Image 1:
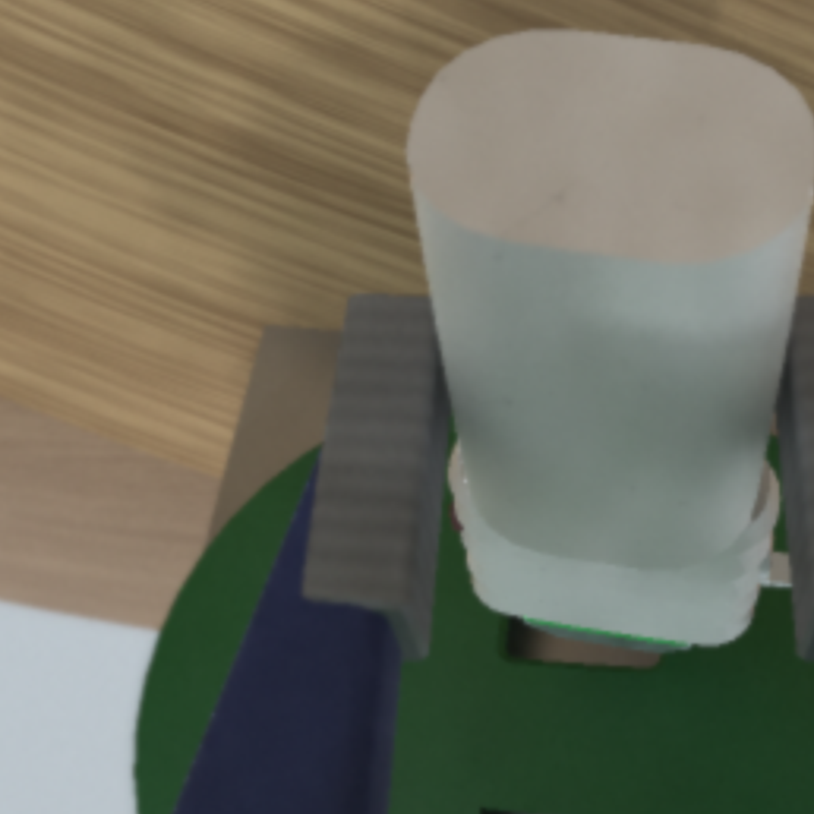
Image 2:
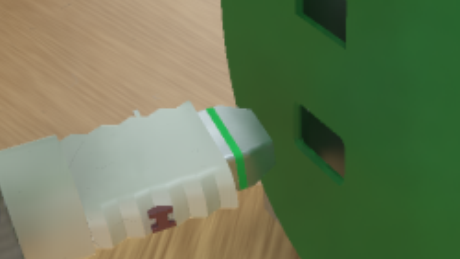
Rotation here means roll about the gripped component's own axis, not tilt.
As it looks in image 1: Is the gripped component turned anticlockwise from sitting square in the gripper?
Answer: No

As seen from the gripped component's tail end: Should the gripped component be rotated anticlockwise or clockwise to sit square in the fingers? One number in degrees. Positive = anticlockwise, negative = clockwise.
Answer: 10

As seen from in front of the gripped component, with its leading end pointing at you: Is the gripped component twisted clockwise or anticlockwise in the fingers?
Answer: Anticlockwise

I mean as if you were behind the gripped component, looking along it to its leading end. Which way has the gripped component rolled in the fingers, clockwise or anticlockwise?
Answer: Clockwise

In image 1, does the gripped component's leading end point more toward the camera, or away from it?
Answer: Away
